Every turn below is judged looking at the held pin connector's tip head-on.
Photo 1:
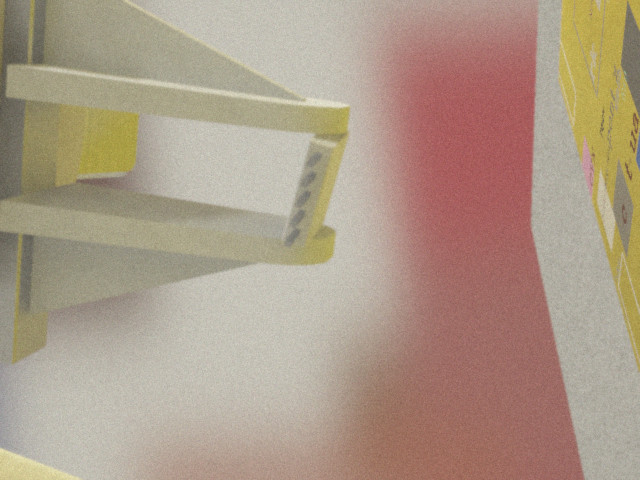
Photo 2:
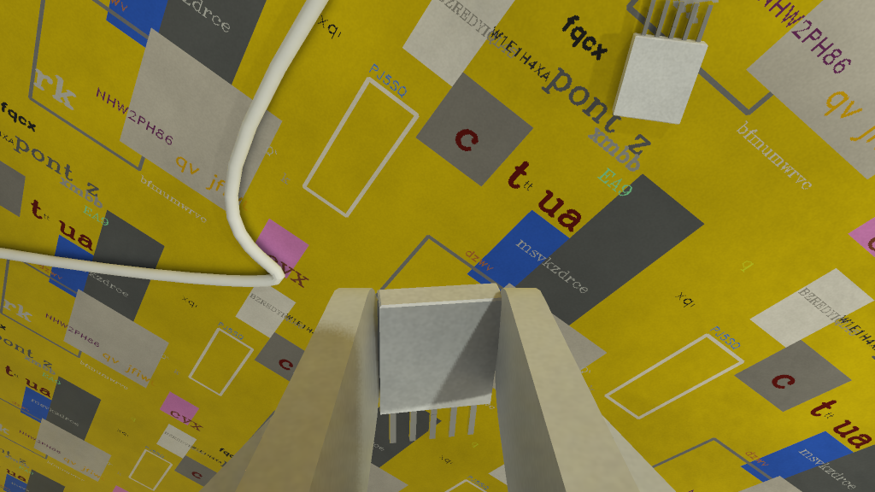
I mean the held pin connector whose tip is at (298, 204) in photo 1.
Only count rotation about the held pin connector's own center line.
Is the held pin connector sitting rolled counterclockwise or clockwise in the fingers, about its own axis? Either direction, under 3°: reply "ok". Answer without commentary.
Clockwise
